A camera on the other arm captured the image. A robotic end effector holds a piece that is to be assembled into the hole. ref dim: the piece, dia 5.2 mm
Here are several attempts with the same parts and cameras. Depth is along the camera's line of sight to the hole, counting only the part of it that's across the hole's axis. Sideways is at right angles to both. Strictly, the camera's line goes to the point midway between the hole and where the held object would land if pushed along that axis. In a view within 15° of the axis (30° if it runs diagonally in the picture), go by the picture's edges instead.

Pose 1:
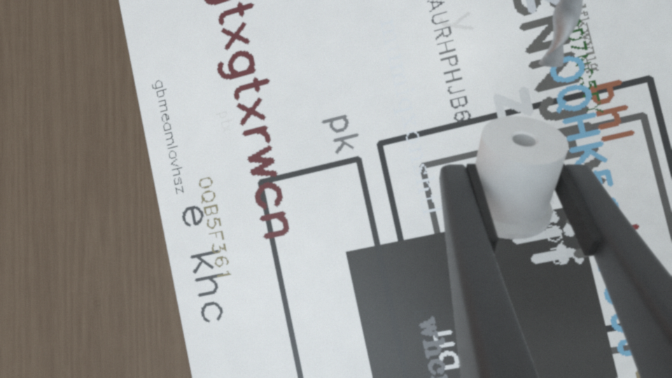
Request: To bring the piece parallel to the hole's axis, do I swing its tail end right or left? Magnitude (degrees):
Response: 2° left
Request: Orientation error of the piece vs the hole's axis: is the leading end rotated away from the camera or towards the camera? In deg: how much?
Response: 6° away
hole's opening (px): (524, 138)
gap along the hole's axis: 20 mm

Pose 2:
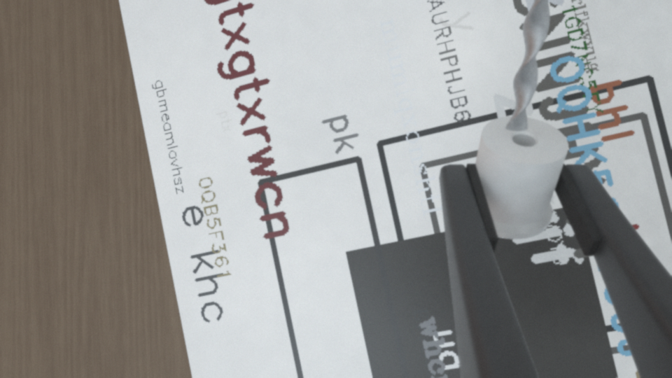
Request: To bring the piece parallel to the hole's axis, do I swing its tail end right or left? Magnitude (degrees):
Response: 3° right
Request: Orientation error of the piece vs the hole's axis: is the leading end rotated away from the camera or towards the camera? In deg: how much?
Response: 0°
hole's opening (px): (524, 138)
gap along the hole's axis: 3 mm

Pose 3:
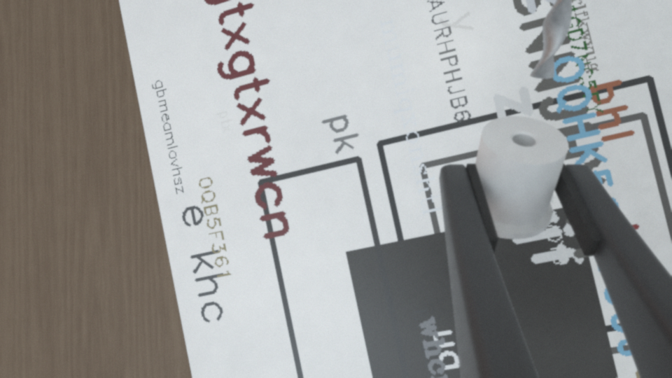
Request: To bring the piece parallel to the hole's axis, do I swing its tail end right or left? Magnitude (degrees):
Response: 1° left
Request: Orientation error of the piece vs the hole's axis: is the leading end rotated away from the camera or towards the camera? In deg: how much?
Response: 3° away
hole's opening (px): (524, 138)
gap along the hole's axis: 18 mm

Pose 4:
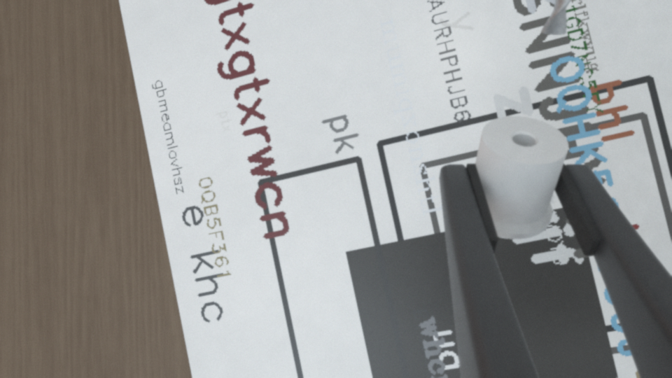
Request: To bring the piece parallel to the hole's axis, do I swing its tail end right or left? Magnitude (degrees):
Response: 0°
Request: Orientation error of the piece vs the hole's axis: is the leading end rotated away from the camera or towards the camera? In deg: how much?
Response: 0°
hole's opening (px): (524, 138)
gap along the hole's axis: 27 mm

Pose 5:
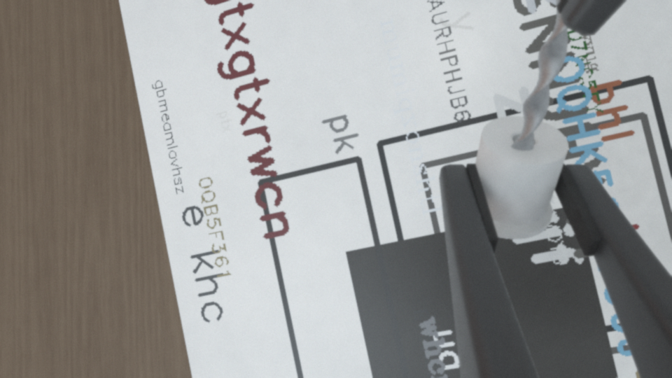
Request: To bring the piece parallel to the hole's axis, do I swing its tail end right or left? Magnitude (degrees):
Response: 2° left
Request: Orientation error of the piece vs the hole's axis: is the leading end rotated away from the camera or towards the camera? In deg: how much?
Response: 7° away
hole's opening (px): (524, 138)
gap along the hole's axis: 1 mm

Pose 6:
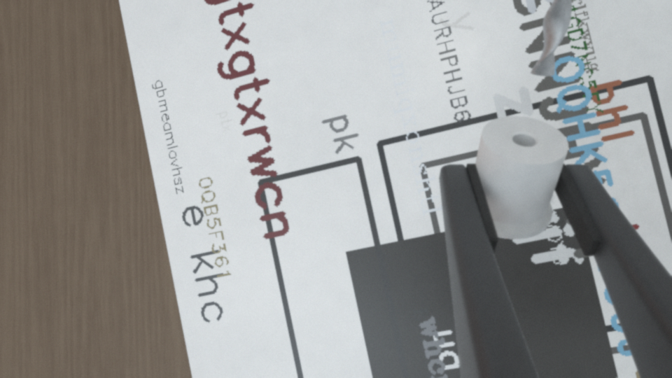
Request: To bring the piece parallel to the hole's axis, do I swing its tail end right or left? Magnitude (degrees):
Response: 0°
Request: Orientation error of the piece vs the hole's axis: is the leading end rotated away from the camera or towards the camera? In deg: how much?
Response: 0°
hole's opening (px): (524, 138)
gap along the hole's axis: 17 mm

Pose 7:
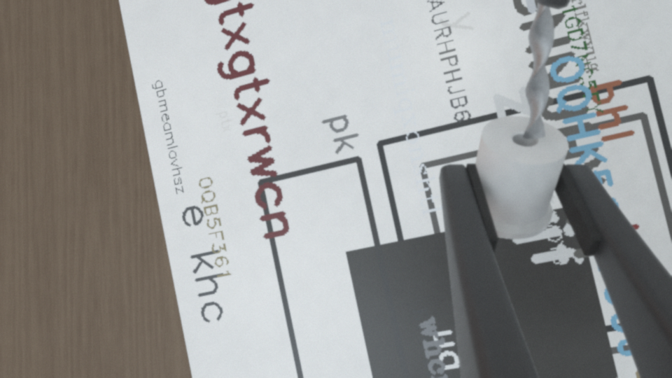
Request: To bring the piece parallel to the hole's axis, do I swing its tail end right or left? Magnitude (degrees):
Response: 9° right
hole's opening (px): (524, 138)
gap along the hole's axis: 1 mm
